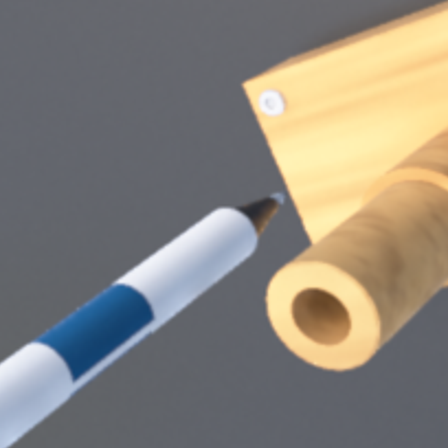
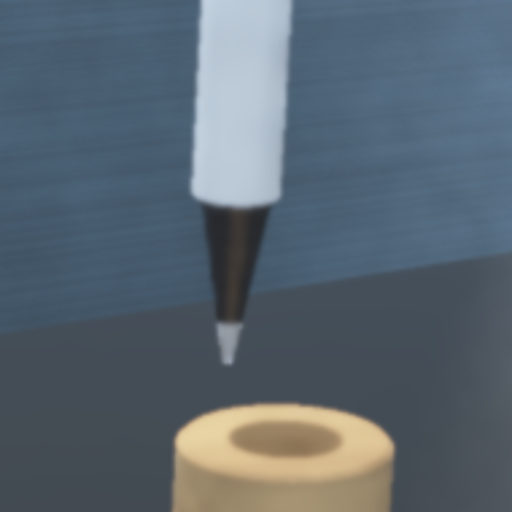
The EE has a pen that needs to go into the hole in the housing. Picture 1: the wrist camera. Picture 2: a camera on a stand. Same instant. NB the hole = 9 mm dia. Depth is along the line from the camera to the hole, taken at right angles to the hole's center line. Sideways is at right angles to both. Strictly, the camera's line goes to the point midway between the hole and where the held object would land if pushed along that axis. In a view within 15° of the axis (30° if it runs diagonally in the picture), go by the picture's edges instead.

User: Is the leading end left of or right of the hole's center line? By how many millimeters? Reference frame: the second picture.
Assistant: 5.0 mm left
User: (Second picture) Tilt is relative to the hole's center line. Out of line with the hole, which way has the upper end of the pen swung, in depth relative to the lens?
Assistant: Toward the lens
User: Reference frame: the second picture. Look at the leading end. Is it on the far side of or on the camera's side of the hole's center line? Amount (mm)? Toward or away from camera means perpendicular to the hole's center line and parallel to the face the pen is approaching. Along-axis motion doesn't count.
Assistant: 18.1 mm to the far side
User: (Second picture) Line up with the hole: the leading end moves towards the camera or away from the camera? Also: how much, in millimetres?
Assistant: 18.1 mm towards
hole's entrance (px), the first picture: (320, 316)
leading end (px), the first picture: (284, 194)
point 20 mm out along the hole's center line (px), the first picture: (251, 377)
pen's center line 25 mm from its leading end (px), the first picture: (191, 263)
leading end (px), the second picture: (227, 362)
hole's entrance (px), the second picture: (285, 438)
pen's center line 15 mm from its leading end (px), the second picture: (236, 191)
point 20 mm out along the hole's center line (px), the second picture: (299, 190)
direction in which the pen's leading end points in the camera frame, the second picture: [-0.08, 0.97, 0.21]
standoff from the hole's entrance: 0.2 mm
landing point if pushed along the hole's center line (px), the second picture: (227, 364)
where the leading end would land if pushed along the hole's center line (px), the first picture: (284, 193)
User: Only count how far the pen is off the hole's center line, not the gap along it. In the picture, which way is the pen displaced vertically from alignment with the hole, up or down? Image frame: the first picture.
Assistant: Up
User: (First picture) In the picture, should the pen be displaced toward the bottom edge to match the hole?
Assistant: Yes
